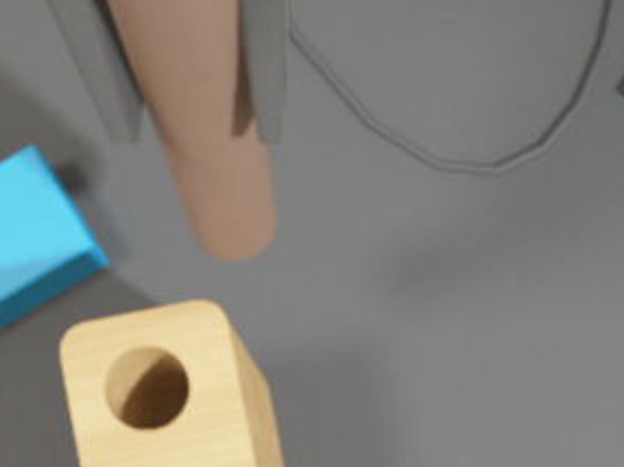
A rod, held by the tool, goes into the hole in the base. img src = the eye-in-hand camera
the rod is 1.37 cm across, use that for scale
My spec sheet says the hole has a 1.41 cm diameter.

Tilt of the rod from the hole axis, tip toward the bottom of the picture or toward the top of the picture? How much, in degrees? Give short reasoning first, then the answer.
Tip at [232, 218]
50 mm back along its center line: [198, 81]
If it were straight, that would be at [175, 90]
The difference has a component of 9.8 px toward the top of the picture
At about 8.18 px/mm, that's 9.8 / 8.18 = 1.2 mm
Its tail end leans asin(1.2 / 50) = 1° that way, so its tip points toward the bottom of the picture
=> down, 1°
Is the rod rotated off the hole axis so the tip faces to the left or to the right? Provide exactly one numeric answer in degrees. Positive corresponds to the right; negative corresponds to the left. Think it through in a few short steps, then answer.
Tip at [232, 218]
50 mm back along its center line: [198, 81]
If it were straight, that would be at [175, 90]
The difference has a component of 22.5 px to the right
At about 8.42 px/mm, that's 22.5 / 8.42 = 2.7 mm
Its tail end leans asin(2.7 / 50) = 3° that way, so its tip points to the left
=> -3
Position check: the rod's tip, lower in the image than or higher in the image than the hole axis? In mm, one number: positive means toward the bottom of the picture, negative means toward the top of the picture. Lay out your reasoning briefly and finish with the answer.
Tip at [232, 218], hole at [147, 388]
Gap along the axis ≈ 6.8 mm
Pushed straight in, it lands at [238, 231]
Its miss has a component of 156.7 px toward the top of the picture
Scale that way ≈ 6.08 px/mm
Offset = 156.7 / 6.08 = 25.8 mm
=> -25.8
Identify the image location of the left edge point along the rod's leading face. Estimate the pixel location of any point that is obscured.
[188, 218]
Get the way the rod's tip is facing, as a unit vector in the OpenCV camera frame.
[-0.05, 0.10, 0.99]
